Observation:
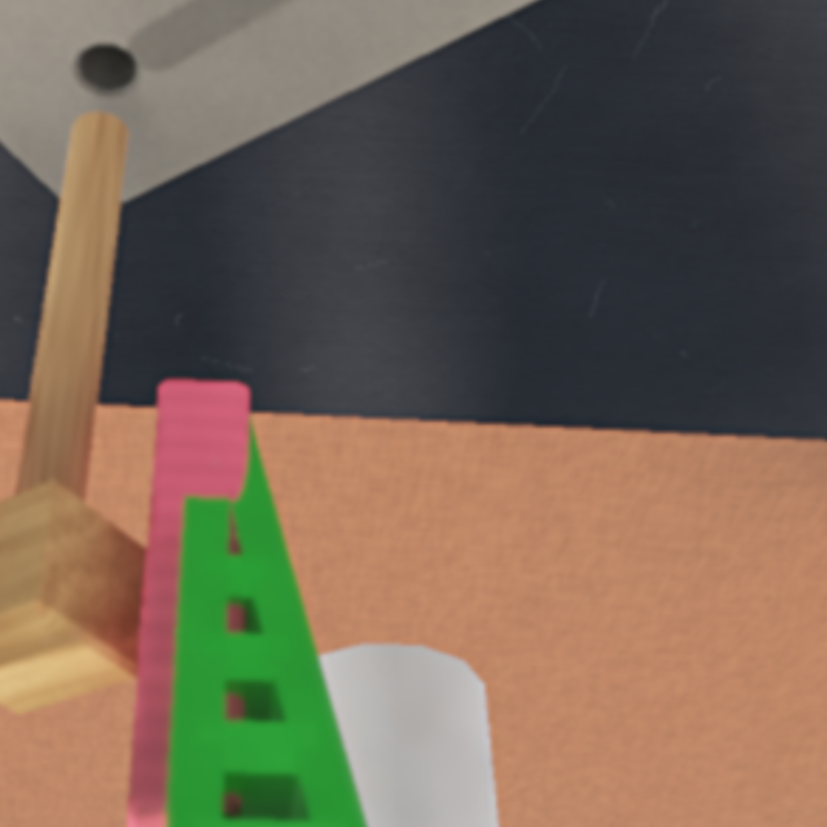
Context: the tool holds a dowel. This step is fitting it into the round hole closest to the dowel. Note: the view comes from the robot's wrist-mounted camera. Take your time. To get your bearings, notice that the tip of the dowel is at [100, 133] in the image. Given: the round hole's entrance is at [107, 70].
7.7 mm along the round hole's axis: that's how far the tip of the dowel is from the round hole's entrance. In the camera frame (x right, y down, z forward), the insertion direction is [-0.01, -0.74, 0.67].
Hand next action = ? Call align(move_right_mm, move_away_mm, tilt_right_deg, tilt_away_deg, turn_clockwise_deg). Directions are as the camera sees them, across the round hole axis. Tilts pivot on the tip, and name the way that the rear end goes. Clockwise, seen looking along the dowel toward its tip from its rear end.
align(-0.1, -0.8, 0, -1, 0)
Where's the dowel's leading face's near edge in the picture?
[103, 112]
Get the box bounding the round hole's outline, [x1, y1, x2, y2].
[77, 46, 137, 93]
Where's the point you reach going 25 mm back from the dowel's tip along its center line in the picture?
[70, 352]
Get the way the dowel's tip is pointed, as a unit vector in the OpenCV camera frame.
[0.00, -0.75, 0.66]
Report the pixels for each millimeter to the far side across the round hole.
8.6
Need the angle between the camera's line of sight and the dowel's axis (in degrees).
42 degrees
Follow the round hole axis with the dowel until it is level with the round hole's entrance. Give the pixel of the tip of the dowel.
[107, 77]
